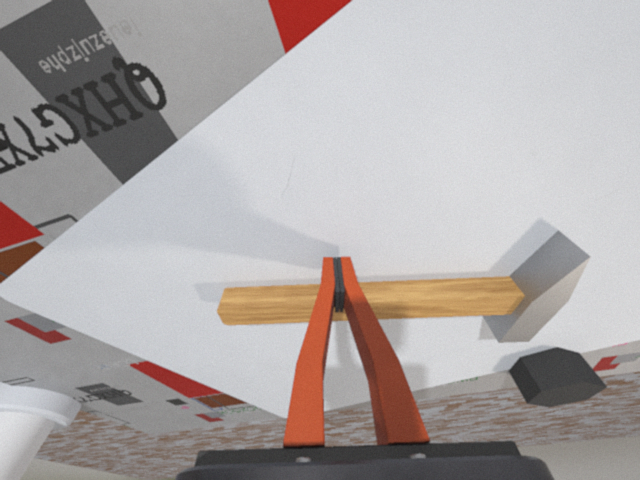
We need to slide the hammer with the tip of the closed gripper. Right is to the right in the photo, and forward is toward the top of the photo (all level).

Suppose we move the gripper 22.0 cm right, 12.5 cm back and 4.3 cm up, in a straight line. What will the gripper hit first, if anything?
The hammer
